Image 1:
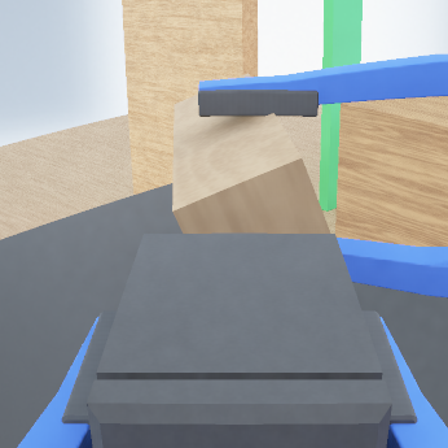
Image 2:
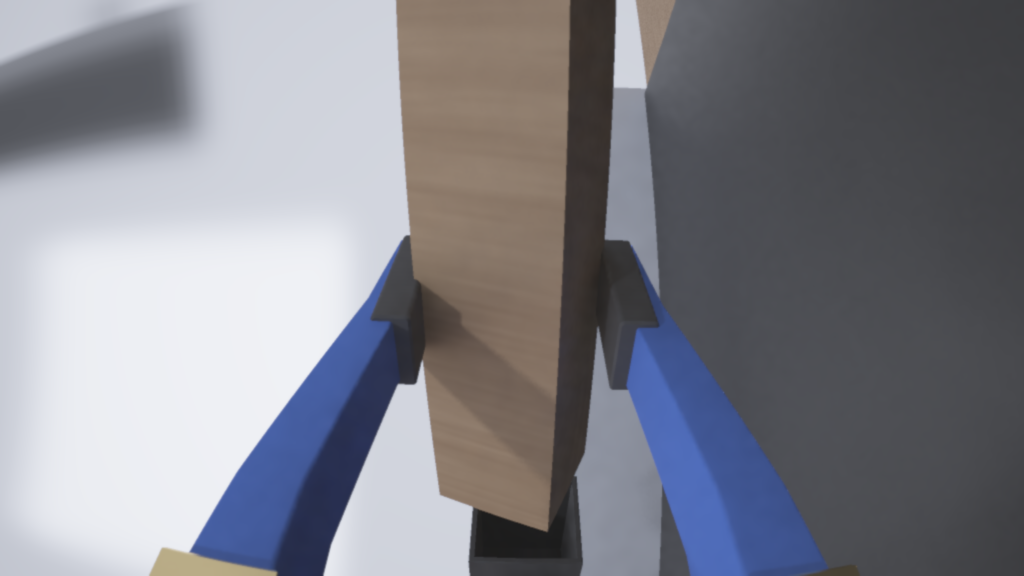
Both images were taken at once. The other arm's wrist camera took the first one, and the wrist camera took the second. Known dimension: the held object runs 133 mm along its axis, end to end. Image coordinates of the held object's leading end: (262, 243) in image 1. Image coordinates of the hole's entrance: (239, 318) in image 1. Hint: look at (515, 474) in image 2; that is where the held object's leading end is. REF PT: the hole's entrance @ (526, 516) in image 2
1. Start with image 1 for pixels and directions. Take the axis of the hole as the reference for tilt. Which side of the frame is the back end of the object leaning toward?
Left

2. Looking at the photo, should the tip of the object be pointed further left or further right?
It should be pointed further left.

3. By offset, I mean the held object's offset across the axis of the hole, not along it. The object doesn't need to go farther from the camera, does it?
Yes, it does.

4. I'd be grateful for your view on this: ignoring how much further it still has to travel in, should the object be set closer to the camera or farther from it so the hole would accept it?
farther

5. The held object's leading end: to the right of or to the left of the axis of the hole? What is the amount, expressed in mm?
5.7 mm right

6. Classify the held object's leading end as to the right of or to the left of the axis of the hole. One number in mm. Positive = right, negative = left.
5.7

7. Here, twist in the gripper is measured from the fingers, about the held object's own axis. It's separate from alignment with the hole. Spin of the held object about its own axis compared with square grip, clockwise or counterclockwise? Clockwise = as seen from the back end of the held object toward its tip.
Clockwise

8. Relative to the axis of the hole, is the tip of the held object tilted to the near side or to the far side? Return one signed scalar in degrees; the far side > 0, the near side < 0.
1

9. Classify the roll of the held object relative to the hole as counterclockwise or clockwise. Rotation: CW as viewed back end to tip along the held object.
Clockwise
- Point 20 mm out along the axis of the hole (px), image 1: (239, 279)
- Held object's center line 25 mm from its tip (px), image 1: (252, 209)
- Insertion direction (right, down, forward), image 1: [0.00, 0.49, -0.87]
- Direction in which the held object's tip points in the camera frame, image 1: [0.08, 0.51, -0.86]
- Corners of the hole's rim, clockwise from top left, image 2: (479, 477), (572, 479), (577, 558), (474, 556)
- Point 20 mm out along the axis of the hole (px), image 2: (528, 483)
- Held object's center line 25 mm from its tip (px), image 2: (515, 411)
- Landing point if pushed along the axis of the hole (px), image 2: (513, 529)
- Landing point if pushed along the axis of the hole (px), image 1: (266, 299)
